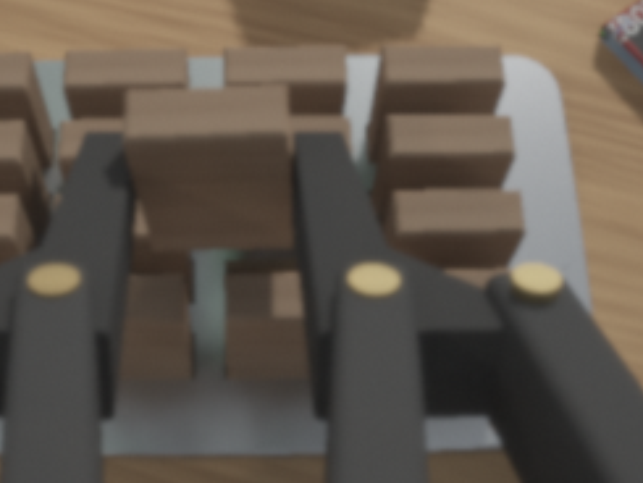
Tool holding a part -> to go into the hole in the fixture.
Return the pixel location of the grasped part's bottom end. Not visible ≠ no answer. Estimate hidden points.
(222, 228)
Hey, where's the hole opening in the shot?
(285, 281)
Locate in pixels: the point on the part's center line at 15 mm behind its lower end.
(214, 171)
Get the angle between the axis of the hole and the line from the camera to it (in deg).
22
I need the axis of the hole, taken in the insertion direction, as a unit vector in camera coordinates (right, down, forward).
[0.03, 0.45, 0.89]
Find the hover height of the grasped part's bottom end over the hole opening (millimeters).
27
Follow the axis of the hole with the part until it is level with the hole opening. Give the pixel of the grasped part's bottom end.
(226, 304)
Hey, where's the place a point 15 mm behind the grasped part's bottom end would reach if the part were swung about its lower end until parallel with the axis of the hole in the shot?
(220, 174)
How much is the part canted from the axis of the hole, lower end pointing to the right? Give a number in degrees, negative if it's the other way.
3
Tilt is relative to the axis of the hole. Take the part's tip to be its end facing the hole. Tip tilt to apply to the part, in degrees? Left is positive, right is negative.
+3°
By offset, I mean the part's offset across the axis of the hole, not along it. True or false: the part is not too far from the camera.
True
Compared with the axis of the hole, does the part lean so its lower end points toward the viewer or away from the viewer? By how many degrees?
1 degree toward
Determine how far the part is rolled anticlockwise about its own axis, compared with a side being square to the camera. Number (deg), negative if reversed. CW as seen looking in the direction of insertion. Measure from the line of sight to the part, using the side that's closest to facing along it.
-8
